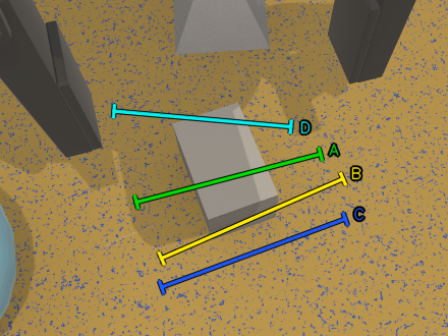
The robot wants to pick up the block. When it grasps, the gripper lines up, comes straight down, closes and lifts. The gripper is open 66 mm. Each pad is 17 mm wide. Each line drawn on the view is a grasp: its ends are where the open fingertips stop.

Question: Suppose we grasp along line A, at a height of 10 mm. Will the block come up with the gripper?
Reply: Yes.
